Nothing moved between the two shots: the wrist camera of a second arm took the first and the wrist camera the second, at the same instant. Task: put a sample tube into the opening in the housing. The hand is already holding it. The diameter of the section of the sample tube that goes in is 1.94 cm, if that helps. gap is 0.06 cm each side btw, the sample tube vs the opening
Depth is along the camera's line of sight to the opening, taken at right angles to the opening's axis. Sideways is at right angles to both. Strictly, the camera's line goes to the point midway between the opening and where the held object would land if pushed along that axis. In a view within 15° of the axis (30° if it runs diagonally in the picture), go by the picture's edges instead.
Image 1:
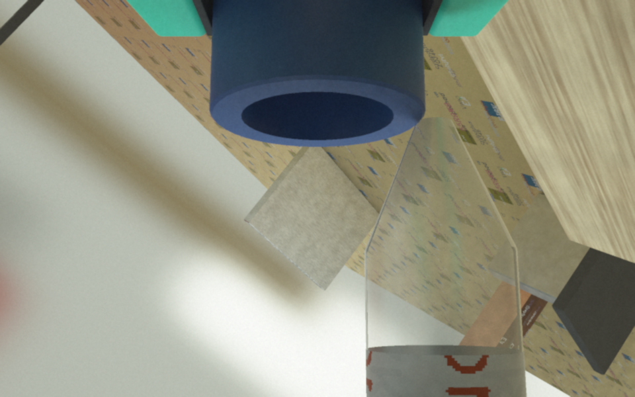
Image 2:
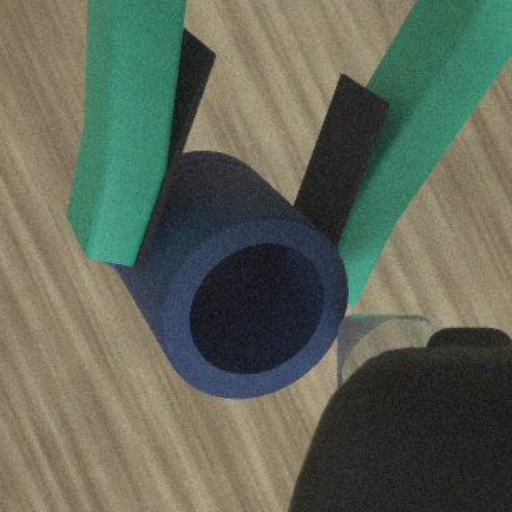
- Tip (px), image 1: (433, 122)
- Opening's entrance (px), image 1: (317, 119)
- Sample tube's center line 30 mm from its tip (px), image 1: (442, 350)
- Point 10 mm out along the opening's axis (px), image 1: (317, 191)
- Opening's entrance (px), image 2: (258, 309)
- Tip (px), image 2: (352, 328)
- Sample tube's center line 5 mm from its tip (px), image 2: (365, 341)
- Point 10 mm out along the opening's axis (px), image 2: (281, 338)
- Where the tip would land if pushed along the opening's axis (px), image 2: (351, 327)
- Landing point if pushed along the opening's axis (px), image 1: (433, 119)

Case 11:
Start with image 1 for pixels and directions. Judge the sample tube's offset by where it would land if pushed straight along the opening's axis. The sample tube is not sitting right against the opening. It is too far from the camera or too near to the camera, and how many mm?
Too far from the camera, by 2.0 mm.

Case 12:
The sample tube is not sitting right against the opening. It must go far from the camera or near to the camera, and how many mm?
Near to the camera, by 2.0 mm.

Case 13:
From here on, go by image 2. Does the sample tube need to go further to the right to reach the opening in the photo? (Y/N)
N

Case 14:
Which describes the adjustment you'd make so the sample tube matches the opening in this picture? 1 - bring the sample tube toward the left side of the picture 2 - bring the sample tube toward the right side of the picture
1
